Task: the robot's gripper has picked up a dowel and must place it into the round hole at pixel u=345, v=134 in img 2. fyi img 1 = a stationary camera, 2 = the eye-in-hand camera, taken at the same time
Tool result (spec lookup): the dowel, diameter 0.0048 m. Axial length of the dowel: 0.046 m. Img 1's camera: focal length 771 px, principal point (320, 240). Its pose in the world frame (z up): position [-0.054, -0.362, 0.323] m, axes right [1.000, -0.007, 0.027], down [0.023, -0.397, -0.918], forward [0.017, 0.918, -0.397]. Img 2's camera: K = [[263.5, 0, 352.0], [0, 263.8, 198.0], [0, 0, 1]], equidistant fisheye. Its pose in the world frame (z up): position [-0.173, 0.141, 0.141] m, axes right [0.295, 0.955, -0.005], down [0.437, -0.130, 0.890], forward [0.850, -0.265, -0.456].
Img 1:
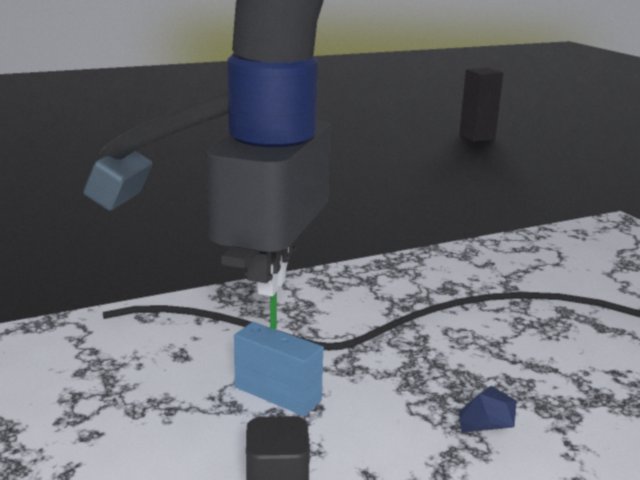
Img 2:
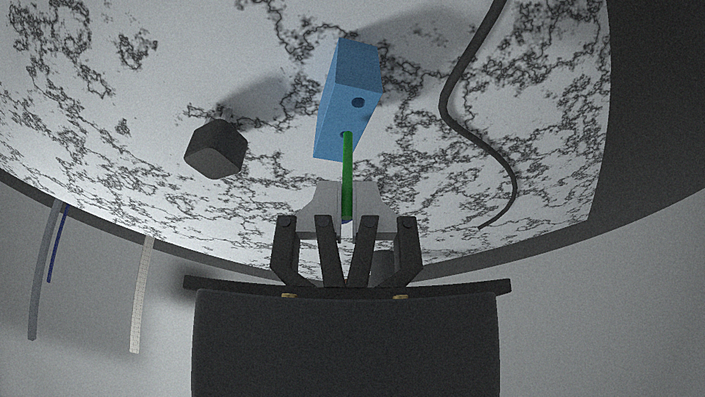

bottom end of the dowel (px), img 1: (273, 327)
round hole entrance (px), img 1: (284, 340)
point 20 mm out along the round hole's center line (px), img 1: (284, 315)
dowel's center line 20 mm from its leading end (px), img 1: (273, 302)
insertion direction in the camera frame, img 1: [-0.03, 0.92, 0.40]
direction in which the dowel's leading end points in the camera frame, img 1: [-0.03, 0.92, 0.40]
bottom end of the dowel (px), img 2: (348, 134)
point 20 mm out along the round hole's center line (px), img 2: (344, 164)
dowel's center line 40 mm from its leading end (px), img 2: (347, 205)
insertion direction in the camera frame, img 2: [0.00, -0.89, 0.46]
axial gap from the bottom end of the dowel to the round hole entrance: 7 mm
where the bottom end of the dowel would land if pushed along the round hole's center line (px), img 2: (348, 123)
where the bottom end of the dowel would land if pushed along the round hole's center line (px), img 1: (273, 336)
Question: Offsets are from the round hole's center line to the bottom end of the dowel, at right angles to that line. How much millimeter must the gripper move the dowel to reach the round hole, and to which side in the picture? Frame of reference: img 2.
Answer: 2 mm to the left
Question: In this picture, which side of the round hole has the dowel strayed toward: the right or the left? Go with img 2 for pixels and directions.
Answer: It has strayed toward the right.
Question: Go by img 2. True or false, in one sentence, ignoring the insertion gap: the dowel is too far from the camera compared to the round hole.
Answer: False, it is not too far from the camera.
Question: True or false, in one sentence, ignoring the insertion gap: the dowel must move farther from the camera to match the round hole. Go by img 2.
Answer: True, it must move farther from the camera.
